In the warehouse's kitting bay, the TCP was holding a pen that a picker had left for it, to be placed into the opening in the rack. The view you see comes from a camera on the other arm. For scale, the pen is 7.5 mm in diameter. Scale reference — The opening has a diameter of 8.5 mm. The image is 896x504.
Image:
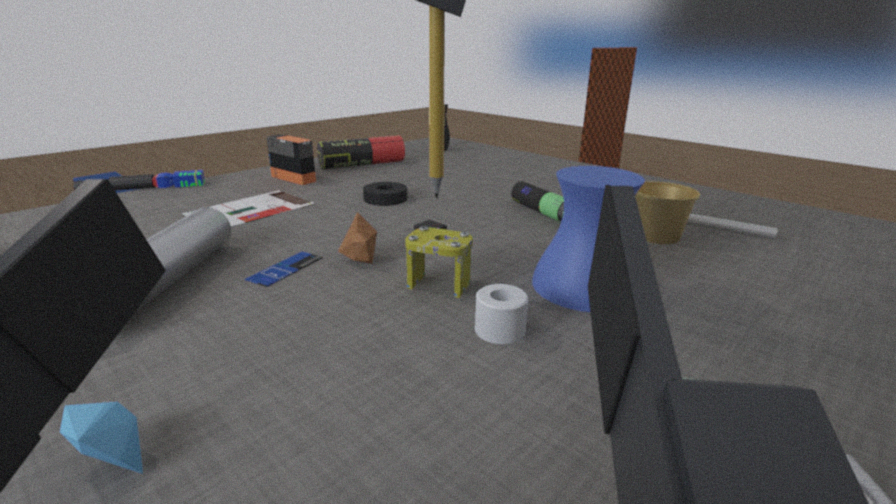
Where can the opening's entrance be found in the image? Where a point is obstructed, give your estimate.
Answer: [442, 237]
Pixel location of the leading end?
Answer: [436, 198]
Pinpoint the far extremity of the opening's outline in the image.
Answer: [442, 234]
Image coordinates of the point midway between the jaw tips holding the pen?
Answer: [436, 8]
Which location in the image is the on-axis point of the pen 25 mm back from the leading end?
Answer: [436, 150]
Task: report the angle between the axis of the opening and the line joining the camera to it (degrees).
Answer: 68
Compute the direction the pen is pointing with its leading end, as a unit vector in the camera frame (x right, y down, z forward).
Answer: [-0.01, 0.92, 0.40]
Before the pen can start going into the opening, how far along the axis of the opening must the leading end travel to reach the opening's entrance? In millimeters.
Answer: 22.2 mm
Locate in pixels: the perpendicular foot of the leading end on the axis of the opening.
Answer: [442, 198]
